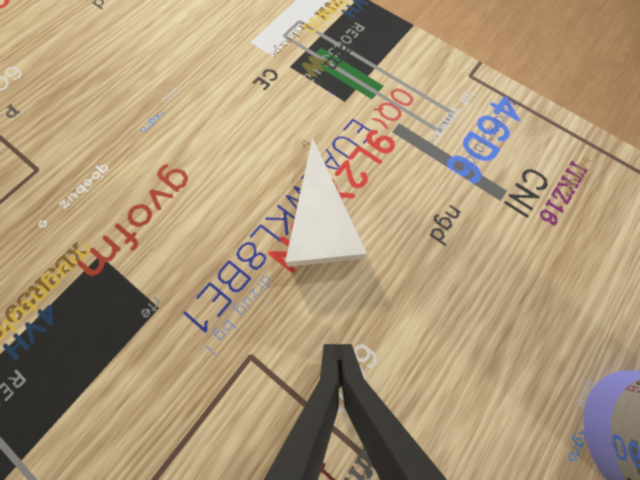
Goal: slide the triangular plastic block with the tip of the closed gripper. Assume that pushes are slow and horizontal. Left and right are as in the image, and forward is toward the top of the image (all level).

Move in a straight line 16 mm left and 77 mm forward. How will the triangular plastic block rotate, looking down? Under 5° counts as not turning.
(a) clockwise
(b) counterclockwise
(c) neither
a

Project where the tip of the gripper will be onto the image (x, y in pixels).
(310, 222)

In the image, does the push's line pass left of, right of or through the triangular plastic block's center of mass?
Left of it

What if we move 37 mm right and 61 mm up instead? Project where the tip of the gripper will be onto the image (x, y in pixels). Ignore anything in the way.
(459, 381)

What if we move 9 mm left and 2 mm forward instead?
(321, 352)

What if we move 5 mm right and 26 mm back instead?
(347, 410)
